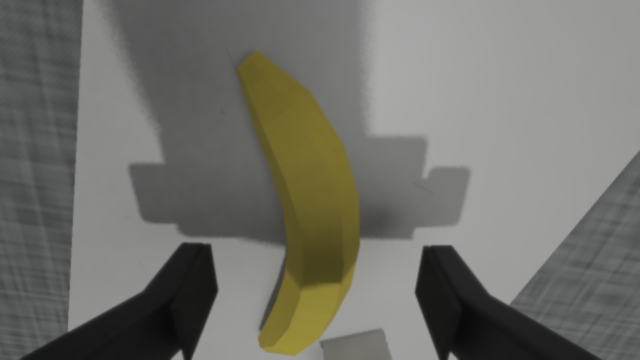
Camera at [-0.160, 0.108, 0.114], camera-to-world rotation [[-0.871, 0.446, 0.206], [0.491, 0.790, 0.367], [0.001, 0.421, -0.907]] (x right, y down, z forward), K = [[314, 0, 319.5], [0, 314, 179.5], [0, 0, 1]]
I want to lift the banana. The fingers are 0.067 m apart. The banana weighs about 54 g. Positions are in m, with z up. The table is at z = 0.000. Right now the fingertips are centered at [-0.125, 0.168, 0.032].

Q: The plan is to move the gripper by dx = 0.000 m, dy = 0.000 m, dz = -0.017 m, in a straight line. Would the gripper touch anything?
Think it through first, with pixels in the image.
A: Path of the gripper's tip: [317, 268] to [317, 238]
Height above the table: 0.032 m to 0.015 m
Nothing is in the way.
Answer: No

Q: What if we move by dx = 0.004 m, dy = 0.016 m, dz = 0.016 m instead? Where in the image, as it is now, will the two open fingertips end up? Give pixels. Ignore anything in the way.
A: [220, 344] and [439, 346]

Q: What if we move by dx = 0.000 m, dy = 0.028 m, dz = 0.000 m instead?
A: [263, 321] and [447, 322]
